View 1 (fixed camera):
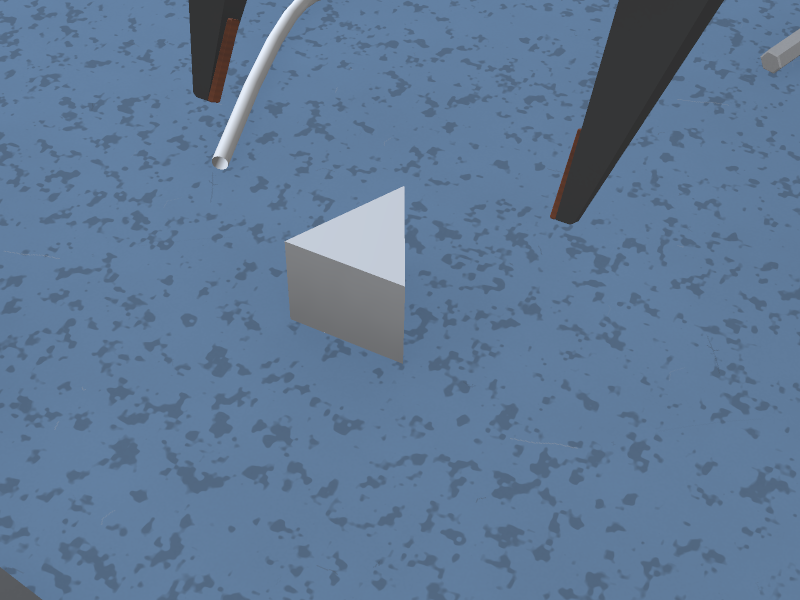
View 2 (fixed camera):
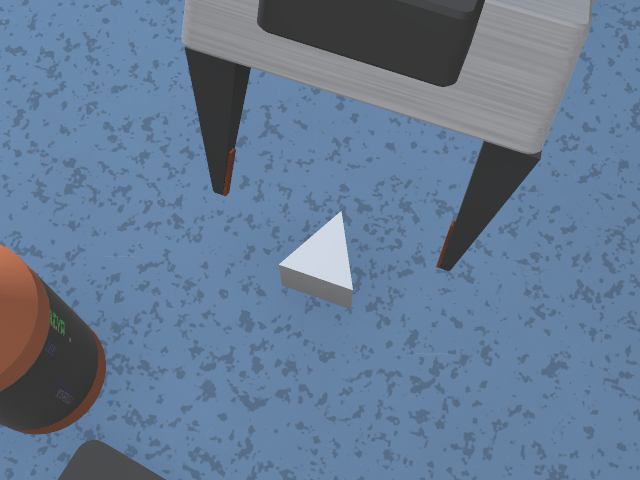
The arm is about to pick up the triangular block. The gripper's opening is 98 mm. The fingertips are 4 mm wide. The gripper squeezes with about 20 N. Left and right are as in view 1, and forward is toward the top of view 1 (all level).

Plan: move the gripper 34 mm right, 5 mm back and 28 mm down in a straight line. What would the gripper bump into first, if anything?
Nothing
